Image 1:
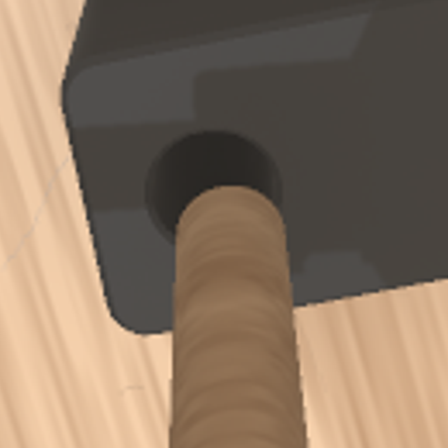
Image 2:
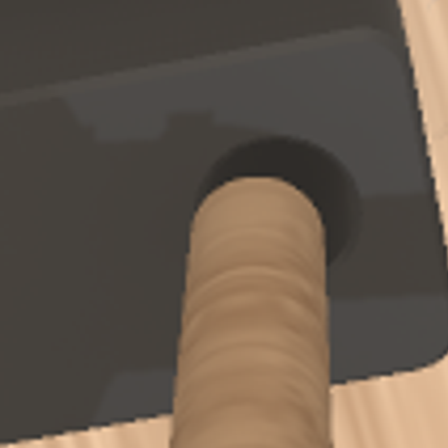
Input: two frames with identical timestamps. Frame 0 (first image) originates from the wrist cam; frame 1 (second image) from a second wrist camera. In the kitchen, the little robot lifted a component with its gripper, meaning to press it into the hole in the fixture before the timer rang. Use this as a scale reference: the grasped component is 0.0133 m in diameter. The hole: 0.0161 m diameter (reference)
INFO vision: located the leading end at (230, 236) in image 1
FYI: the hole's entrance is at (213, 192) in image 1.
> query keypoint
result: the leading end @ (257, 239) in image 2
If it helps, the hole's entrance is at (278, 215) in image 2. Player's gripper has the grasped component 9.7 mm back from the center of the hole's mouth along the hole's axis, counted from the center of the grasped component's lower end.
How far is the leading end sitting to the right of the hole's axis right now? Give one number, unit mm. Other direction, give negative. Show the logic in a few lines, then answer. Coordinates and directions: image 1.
Leading end at (230, 236), hole at (213, 192)
Gap along the axis ≈ 9.7 mm
Pushed straight in, it lands at (230, 204)
Its miss has a component of 17.1 px to the right
Scale that way ≈ 7.82 px/mm
Offset = 17.1 / 7.82 = 2.2 mm
Answer: 2.2
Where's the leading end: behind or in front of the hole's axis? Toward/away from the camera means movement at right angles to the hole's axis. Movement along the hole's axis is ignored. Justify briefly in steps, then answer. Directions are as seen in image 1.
Image 1: leading end at (230, 236), hole at (213, 192)
Image 2: leading end at (257, 239), hole at (278, 215)
Let g be the gap along the axis, d the offset away from image 1's camera, and s the offset to the right in image 1
s ≈ 2.2 mm
In image 1 it looks 5.3 mm out along the axis: 0.39 g + 0.92 d - 0.01 s = 5.3
In image 2 it looks 2.3 mm out along the axis: 0.4 g - 0.91 d - 0.03 s = 2.3
Solving: g = 9.7 mm, d = 1.7 mm
Answer: behind
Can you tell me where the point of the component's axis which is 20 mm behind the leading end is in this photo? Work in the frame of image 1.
(233, 313)
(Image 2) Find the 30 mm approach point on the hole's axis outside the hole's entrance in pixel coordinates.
(281, 352)
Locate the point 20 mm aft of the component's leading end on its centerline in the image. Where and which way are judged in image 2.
(254, 333)
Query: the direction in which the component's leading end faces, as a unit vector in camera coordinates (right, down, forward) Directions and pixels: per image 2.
[0.00, -0.19, 0.98]
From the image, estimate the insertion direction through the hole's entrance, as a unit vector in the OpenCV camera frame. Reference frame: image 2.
[-0.01, -0.19, 0.98]
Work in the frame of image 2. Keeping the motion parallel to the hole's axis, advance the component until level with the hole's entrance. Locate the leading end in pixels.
(257, 200)
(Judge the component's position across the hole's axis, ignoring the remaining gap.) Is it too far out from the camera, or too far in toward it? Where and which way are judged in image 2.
Too far in toward the camera, 1.7 mm.
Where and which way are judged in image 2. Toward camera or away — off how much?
1.7 mm toward the camera.
